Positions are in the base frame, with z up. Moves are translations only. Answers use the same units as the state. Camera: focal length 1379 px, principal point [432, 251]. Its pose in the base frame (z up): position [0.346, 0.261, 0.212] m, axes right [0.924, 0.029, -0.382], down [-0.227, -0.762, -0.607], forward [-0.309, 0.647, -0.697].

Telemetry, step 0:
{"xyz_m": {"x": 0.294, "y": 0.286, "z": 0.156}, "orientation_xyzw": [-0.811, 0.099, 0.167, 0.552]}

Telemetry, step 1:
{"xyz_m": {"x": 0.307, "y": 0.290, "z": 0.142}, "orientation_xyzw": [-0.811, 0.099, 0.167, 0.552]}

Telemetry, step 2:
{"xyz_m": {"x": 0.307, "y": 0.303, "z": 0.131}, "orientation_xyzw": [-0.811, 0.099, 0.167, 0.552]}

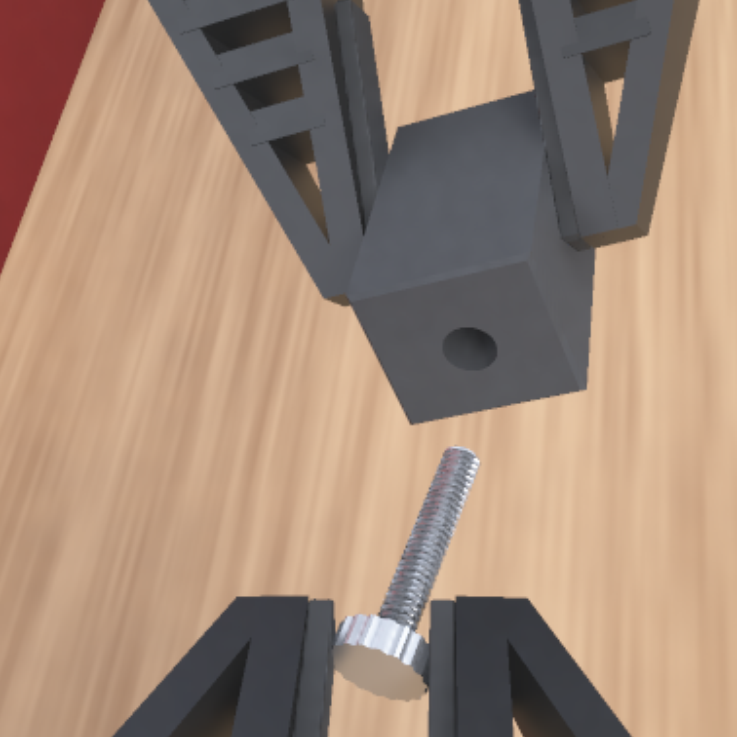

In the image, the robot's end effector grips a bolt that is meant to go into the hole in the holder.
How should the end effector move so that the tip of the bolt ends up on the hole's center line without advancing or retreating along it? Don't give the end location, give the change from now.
{"x": 0.000, "y": 0.000, "z": 0.001}

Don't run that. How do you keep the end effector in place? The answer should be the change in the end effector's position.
{"x": 0.000, "y": 0.000, "z": 0.000}

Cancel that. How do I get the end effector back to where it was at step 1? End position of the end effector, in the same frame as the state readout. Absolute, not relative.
{"x": 0.307, "y": 0.290, "z": 0.142}
